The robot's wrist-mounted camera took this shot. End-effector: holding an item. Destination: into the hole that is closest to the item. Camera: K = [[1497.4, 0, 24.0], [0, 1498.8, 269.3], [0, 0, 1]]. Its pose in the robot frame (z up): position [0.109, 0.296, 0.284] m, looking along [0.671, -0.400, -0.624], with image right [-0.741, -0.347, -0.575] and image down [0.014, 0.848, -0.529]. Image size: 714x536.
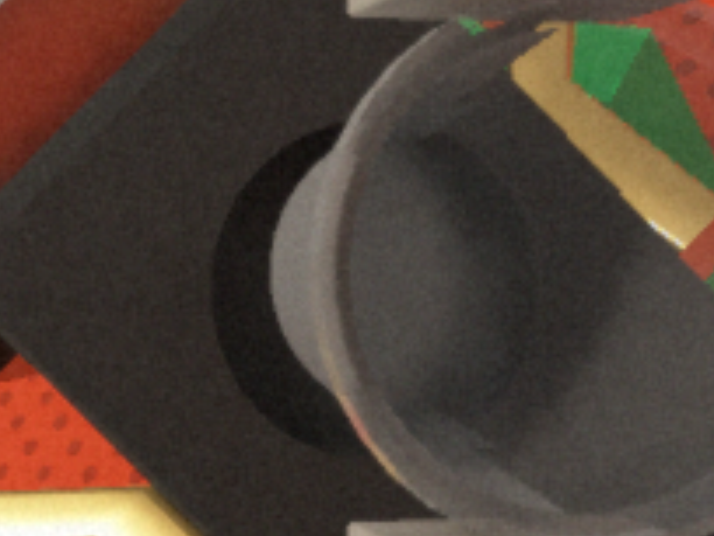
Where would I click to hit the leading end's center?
[410, 271]
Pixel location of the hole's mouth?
[377, 289]
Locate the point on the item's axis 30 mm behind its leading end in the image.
[600, 269]
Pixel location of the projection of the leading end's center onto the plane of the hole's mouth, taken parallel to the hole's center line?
[317, 271]
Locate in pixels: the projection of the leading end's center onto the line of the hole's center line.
[480, 293]
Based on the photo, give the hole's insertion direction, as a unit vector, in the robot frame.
[0.77, -0.35, -0.54]
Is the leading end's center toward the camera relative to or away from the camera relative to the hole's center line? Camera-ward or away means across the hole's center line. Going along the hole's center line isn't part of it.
Toward
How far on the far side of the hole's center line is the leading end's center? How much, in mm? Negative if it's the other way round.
-5.8
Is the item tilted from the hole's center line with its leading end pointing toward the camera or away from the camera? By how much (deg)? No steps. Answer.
Away, 1 degree
